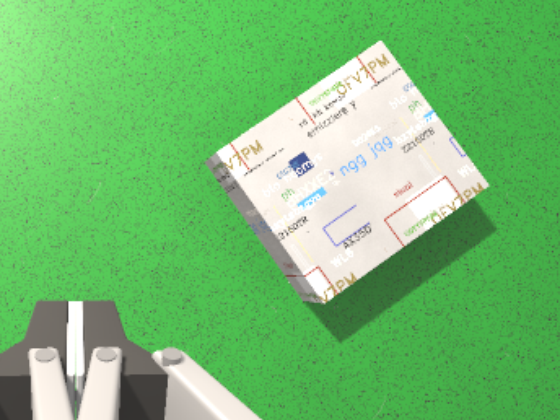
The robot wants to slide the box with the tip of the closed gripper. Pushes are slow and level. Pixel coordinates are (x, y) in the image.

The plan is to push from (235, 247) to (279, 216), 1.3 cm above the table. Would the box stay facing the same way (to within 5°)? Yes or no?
Yes
